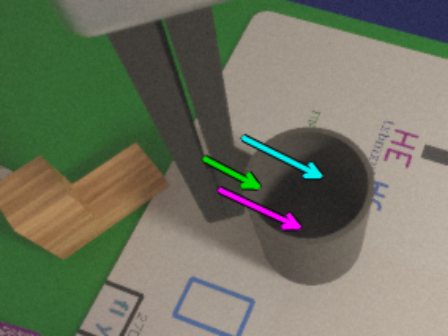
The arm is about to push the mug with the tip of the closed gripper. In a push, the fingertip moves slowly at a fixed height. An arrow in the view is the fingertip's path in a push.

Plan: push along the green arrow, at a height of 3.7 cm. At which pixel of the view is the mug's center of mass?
(302, 212)

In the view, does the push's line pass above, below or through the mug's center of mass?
Through it

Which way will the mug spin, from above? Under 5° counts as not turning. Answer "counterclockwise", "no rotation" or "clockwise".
no rotation
